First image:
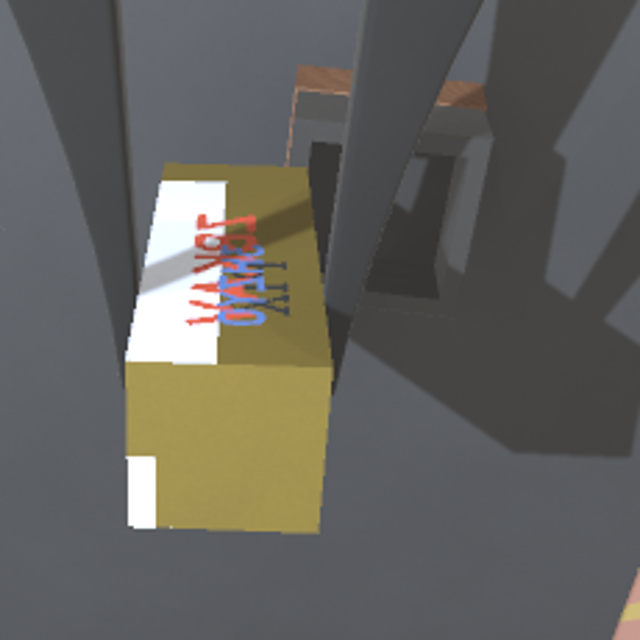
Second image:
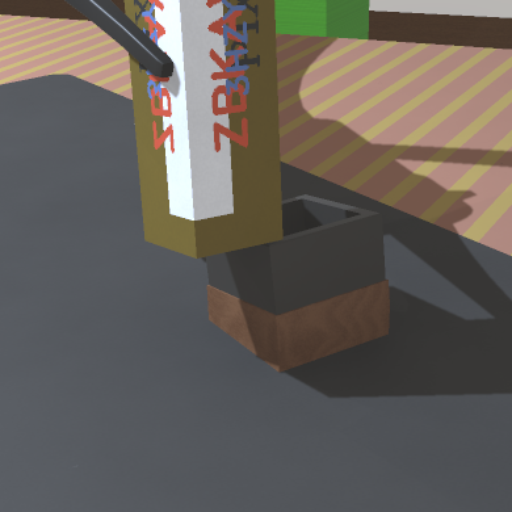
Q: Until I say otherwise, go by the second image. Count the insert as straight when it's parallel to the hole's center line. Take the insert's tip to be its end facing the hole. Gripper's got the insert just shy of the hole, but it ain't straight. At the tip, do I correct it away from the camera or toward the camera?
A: Away

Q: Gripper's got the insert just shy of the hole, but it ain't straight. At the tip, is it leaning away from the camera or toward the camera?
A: Toward

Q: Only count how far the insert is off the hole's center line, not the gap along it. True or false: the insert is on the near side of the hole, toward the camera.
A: True

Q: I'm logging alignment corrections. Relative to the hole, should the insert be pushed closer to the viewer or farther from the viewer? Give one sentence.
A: It should be pushed farther from the viewer.

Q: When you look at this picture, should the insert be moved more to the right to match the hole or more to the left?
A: right

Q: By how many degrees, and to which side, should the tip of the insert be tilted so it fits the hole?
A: 3.6° to the right
